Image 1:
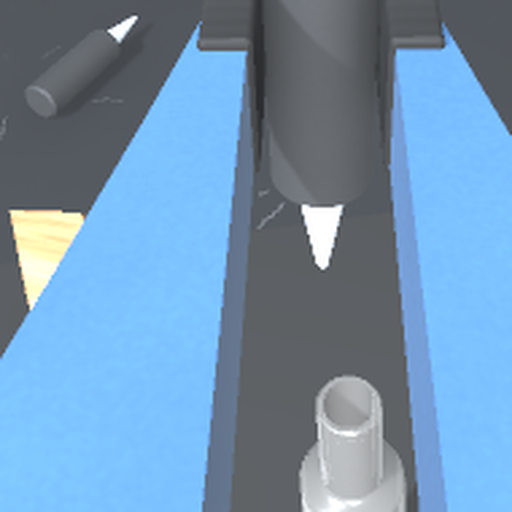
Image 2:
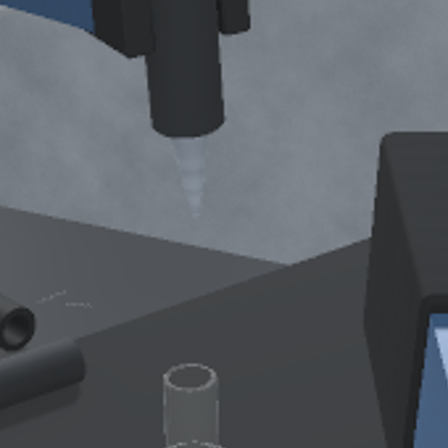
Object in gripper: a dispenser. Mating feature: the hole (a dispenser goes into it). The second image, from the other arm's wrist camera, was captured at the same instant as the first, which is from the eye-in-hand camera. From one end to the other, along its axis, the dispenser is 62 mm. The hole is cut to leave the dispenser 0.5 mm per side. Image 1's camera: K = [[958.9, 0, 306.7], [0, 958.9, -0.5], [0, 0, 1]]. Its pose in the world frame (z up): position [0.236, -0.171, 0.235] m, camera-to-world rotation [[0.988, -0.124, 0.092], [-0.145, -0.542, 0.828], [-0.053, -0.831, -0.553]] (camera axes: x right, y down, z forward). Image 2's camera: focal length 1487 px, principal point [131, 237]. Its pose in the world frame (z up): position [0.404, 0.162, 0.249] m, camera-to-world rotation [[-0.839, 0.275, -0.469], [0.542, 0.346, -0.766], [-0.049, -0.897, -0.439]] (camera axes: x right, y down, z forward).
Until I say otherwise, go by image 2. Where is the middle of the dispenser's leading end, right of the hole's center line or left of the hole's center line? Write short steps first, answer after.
Tip at [196, 215], hole at [190, 377]
Gap along the axis ≈ 38.0 mm
Pushed straight in, it lands at [201, 372]
Its miss has a component of 11.5 px right
Scale that way ≈ 4.59 px/mm
Offset = 11.5 / 4.59 = 2.5 mm
=> Right
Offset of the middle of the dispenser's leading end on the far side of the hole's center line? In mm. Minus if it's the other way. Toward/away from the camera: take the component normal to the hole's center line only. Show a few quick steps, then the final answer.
Image 2: tip at [196, 215], hole at [190, 377]
Image 1: tip at [322, 263], hole at [348, 403]
Let g be the gap along the axis, d the offset away from image 2's camera, and s the offset to the right in image 2
s ≈ 2.5 mm
In image 2 it looks 33.3 mm out along the axis: 0.85 g + 0.52 d = 33.3
In image 1 it looks 20.5 mm out along the axis: 0.55 g - 0.75 d + 0.37 s = 20.5
Solving: g = 38.1 mm, d = 1.8 mm
=> 1.8
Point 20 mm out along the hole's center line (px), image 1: [345, 332]
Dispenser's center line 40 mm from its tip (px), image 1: [321, 67]
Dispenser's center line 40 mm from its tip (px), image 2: [180, 30]
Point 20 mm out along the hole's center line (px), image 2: [187, 296]
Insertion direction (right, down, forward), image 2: [0.05, 0.90, 0.44]
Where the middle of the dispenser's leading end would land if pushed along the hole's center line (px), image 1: [331, 407]
